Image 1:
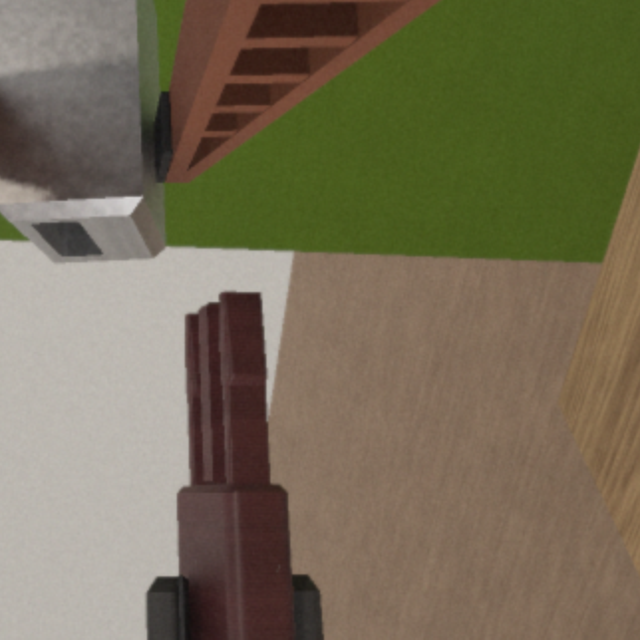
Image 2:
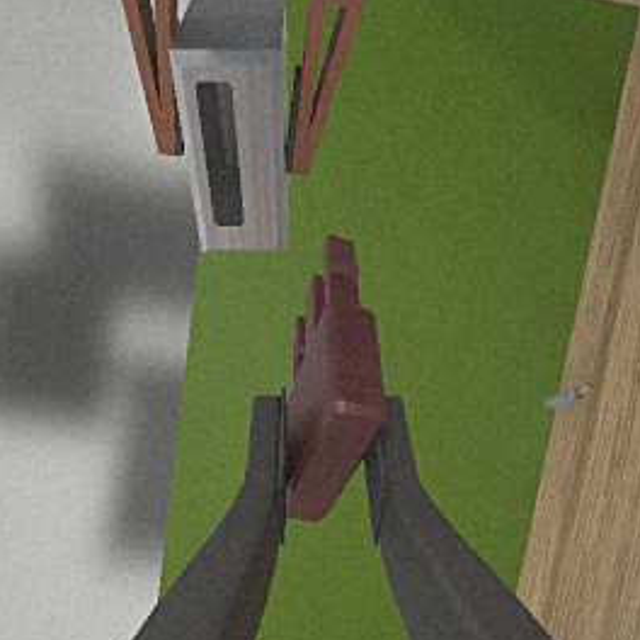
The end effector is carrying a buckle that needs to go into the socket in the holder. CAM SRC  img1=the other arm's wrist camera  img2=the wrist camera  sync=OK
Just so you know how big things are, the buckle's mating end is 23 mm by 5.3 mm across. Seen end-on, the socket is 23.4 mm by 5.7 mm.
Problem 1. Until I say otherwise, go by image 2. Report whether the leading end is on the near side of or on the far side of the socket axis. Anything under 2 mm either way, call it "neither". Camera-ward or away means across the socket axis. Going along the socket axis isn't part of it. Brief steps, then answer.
Image 2: leading end at (322, 285), socket at (222, 160)
Image 1: leading end at (220, 304), socket at (69, 240)
Let g be the gap along the axis, d the offset away from image 2's camera, and s the offset to the right in image 2
s ≈ 19.5 mm
In image 2 it looks 15.3 mm out along the axis: 0.42 g + 0.88 d - 0.2 s = 15.3
In image 1 it looks 9.2 mm out along the axis: 0.98 g + 0.18 d - 0.01 s = 9.2
Solving: g = 6.1 mm, d = 18.9 mm
Answer: far side
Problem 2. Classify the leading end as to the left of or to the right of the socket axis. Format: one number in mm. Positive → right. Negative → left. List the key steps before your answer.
Leading end at (322, 285), socket at (222, 160)
Gap along the axis ≈ 6.2 mm
Pushed straight in, it lands at (321, 267)
Its miss has a component of 105.0 px right
Scale that way ≈ 5.37 px/mm
Offset = 105.0 / 5.37 = 19.6 mm
Answer: 19.6
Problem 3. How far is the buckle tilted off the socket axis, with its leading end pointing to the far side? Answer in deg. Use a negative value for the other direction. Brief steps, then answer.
If it were straight, the buckle would be seen about 35° from end-on
It's seen about 33° from end-on
Its back end leans 35 - 33 = 2° to the near side, so its leading end points to the far side
Answer: 2
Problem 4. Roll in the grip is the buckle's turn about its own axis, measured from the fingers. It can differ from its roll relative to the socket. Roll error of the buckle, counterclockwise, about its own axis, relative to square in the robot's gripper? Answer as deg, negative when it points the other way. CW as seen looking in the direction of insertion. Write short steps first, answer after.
Across its leading end, its midline runs from (309, 282) to (335, 289)
Square in the fingers, that would run from (309, 285) to (336, 285)
So it's rolled about 18° clockwise
Answer: -18
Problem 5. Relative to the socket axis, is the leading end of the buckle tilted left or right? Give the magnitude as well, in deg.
1° right
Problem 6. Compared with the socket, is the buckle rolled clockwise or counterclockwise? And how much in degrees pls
18° clockwise
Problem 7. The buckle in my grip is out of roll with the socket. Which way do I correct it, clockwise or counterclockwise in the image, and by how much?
Counterclockwise, by 18°.
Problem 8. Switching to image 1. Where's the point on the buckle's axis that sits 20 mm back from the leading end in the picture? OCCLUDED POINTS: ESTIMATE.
(226, 454)
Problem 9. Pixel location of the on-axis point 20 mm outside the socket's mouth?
(72, 405)
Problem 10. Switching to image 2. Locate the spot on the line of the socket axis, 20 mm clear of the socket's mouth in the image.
(209, 223)
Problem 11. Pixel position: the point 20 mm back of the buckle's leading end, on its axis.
(323, 352)
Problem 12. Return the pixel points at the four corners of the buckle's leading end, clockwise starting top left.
(327, 233), (354, 242), (318, 330), (294, 324)
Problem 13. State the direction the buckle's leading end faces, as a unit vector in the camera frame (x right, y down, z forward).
[0.01, -0.78, 0.63]
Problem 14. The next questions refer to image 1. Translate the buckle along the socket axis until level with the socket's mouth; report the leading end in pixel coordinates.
(218, 260)
